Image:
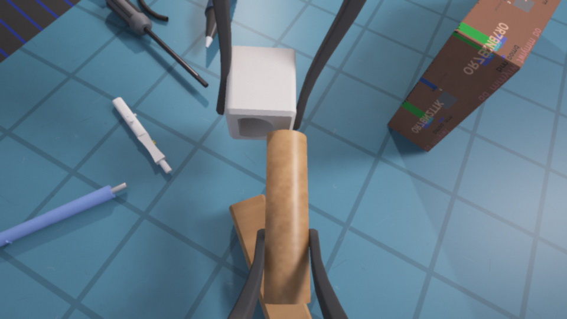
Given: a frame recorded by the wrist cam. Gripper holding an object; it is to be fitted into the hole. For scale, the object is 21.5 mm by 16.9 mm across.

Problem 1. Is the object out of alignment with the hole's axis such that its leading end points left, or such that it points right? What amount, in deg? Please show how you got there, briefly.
Leading end at [284, 139]
50 mm back along its center line: [284, 246]
If it were straight, that would be at [283, 246]
The difference has a component of 0.5 px right
At about 2.33 px/mm, that's 0.5 / 2.33 = 0.2 mm
Its back end leans asin(0.2 / 50) = 0° that way
=> 0°
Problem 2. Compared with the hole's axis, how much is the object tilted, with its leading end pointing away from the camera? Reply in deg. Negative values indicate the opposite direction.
-1
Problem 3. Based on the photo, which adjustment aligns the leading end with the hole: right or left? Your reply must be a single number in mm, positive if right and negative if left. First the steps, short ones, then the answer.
Leading end at [284, 139], hole at [251, 128]
Gap along the axis ≈ 5.9 mm
Pushed straight in, it lands at [284, 127]
Its miss has a component of 32.5 px right
Scale that way ≈ 2.04 px/mm
Offset = 32.5 / 2.04 = 15.9 mm
=> -15.9
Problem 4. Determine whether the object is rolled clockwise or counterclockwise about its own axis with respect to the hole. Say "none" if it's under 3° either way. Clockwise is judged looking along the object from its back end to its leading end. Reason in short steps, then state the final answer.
Across its leading end, its midline runs from [267, 140] to [301, 137]
Matched to the hole, that would run from [266, 138] to [301, 139]
So it's rolled about 17° counterclockwise
=> counterclockwise
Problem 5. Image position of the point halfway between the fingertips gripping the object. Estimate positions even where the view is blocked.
[287, 232]
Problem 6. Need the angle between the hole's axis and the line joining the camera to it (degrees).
64°
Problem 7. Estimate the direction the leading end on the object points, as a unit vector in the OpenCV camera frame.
[0.00, -0.95, 0.33]
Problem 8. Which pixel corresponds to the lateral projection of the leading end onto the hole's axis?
[251, 139]
